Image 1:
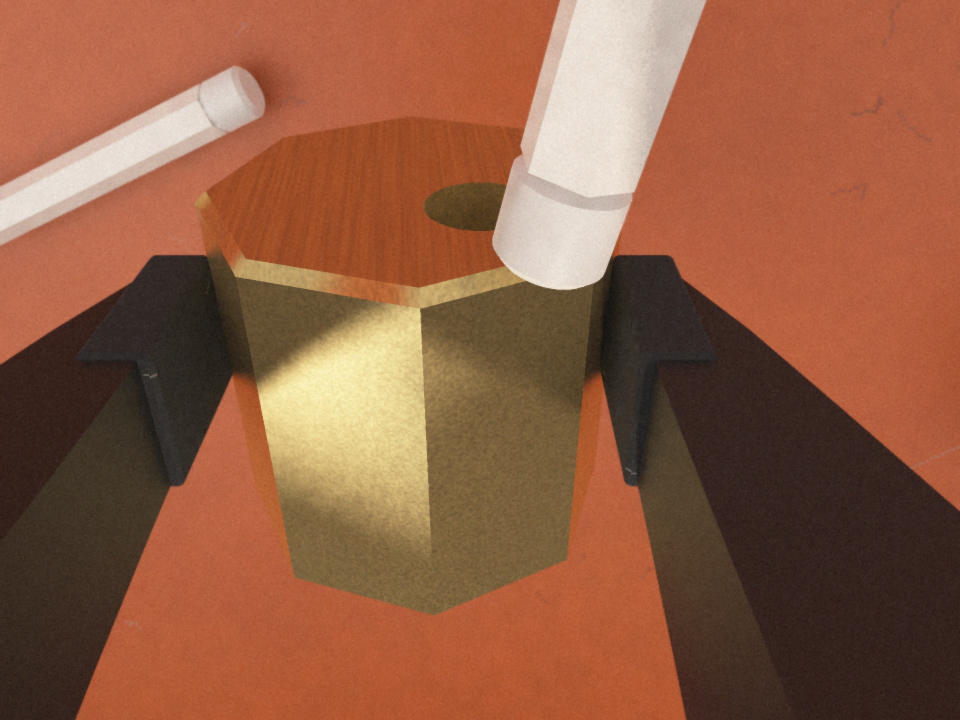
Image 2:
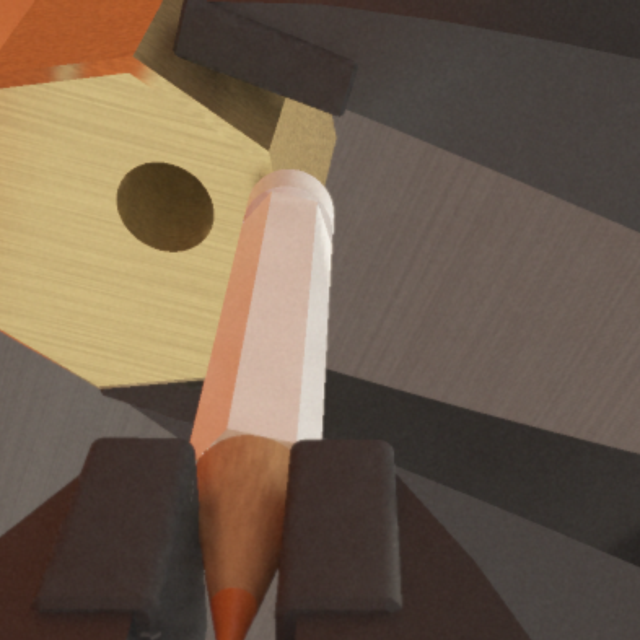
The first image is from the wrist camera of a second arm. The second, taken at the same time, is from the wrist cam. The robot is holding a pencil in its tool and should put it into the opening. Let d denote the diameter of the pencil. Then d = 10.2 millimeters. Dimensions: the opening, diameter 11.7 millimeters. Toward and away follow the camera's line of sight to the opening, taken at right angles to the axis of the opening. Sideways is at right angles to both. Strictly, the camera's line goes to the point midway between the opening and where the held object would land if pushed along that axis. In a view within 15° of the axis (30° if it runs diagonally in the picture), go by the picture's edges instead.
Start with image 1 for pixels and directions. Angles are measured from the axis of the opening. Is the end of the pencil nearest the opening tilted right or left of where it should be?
left
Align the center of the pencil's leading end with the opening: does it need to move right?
No
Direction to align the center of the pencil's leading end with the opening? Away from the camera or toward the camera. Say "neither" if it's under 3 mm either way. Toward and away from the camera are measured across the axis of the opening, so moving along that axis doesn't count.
Away
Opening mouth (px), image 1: (480, 205)
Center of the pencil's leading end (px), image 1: (545, 263)
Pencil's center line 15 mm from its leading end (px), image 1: (599, 97)
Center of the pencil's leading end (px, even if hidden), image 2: (290, 210)
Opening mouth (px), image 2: (165, 208)
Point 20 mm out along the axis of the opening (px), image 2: (128, 298)
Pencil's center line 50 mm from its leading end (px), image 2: (265, 383)
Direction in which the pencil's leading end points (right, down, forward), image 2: [-0.04, -0.54, 0.84]
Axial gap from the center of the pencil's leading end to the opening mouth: 1 mm
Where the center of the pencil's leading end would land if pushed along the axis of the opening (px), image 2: (291, 206)
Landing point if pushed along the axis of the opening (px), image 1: (545, 273)
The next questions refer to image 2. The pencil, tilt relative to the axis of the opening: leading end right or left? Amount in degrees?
Left, 1°
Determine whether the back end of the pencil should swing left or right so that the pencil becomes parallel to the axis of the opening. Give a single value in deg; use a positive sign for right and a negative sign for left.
-1
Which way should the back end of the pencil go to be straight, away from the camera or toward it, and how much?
Away from the camera, 13 degrees.
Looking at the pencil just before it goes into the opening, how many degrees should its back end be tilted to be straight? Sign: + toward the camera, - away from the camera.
-13°
